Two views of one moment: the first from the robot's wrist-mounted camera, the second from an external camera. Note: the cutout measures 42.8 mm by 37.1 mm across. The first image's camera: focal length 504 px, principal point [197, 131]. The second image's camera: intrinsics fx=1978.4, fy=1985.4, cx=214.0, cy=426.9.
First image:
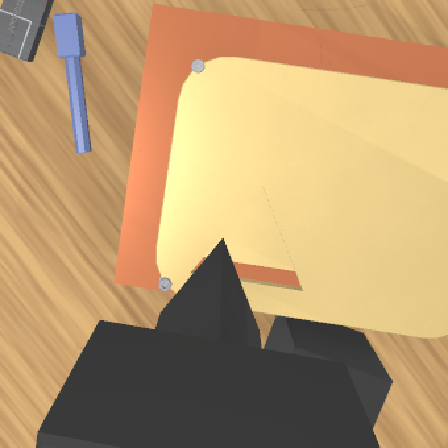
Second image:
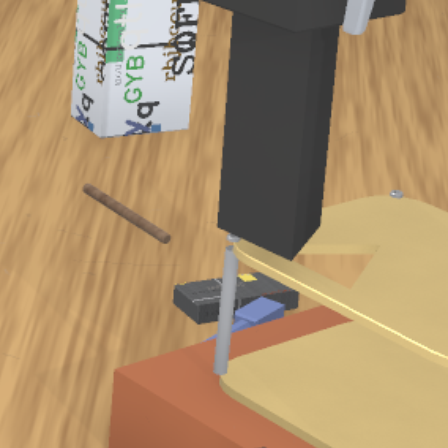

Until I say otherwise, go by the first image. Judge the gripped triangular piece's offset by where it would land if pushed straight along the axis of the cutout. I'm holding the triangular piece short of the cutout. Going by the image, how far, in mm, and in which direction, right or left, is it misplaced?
15.5 mm, left
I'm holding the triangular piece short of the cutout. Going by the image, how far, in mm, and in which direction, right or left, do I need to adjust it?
15.5 mm, right
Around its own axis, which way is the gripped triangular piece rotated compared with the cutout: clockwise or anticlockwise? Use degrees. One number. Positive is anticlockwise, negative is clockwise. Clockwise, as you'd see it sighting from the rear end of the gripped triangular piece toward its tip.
0.0
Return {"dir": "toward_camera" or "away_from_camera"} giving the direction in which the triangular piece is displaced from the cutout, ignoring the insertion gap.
{"dir": "away_from_camera"}
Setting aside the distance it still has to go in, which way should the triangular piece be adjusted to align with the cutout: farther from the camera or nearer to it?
Nearer
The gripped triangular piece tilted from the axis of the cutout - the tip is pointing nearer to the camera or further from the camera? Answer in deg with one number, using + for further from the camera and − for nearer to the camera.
0.6
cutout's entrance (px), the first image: [251, 250]
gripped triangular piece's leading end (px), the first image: [214, 293]
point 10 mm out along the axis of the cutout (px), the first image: [254, 259]
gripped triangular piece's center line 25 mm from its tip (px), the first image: [211, 326]
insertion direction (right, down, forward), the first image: [0.03, -0.10, 0.99]
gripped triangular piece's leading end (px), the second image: [276, 237]
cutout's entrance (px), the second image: [331, 259]
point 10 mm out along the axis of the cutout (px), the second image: [334, 232]
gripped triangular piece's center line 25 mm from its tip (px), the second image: [282, 167]
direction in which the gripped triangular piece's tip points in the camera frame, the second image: [-0.07, 0.89, 0.44]
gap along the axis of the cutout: 6.9 mm
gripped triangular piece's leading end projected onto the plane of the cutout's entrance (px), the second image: [274, 256]
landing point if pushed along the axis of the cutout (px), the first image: [214, 286]
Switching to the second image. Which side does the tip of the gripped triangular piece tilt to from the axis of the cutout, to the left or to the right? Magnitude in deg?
right, 1.4 degrees
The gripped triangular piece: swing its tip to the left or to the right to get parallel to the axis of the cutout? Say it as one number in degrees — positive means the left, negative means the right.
1.4
